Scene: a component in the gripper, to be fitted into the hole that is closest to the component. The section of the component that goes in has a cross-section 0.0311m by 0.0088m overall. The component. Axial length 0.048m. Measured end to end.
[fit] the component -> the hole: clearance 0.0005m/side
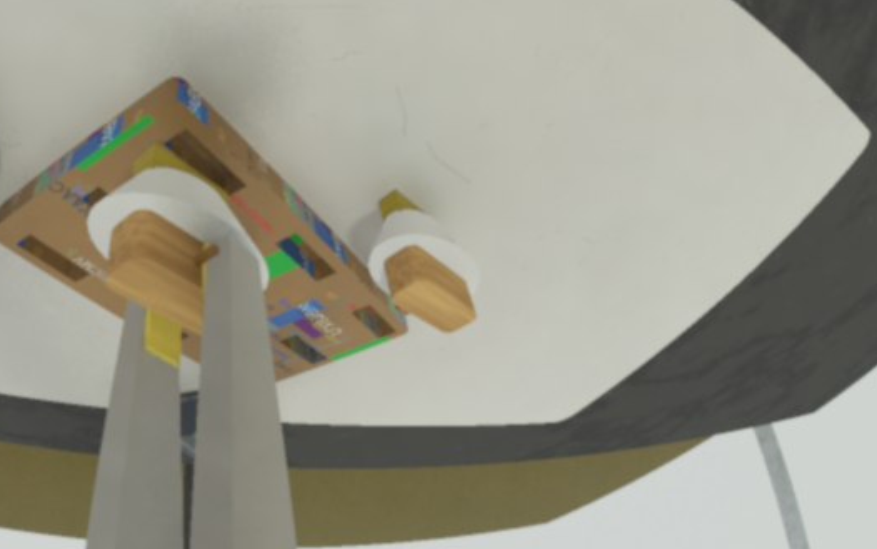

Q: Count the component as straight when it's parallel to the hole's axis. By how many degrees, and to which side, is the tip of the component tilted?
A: 1.8° to the left
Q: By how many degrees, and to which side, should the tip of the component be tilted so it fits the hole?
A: 1.8° to the right
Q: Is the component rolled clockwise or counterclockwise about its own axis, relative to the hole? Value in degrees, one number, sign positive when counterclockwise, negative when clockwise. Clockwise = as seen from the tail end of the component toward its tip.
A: 6.5
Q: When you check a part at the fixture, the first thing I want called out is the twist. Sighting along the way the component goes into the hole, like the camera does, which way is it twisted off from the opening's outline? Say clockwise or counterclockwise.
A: counterclockwise
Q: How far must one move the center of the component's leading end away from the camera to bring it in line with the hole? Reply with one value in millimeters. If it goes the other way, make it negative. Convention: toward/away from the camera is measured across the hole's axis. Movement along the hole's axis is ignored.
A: 6
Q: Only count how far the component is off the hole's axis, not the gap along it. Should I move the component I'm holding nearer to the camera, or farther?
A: I should move it farther.
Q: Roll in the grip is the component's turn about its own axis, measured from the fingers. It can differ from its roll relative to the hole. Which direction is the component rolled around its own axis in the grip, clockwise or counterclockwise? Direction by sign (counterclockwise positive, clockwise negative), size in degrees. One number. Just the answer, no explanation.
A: 6.5
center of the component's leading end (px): (183, 175)
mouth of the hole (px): (206, 165)
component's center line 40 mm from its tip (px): (182, 279)
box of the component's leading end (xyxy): [137, 142, 226, 206]
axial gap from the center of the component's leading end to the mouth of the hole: 12 mm
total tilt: 2.2°
